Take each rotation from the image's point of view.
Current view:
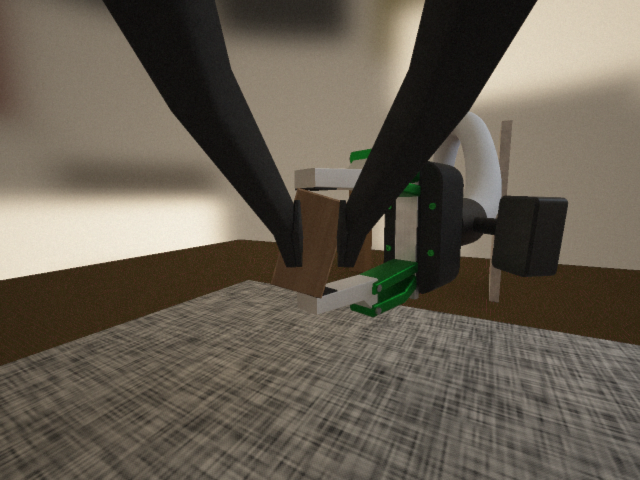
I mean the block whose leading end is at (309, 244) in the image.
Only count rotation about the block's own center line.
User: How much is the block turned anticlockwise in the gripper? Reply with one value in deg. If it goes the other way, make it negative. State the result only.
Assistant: -17
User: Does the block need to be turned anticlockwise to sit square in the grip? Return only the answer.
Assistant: yes
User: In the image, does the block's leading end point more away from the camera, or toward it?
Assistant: toward
